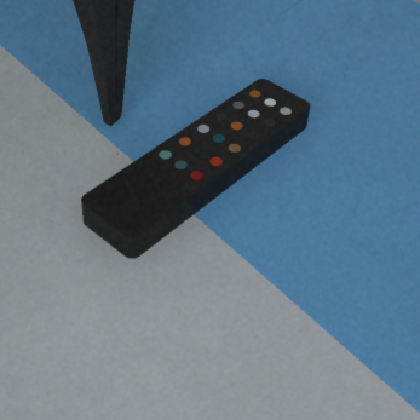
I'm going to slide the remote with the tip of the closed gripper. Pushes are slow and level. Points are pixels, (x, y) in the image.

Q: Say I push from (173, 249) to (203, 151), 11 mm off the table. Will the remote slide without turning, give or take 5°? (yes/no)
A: no
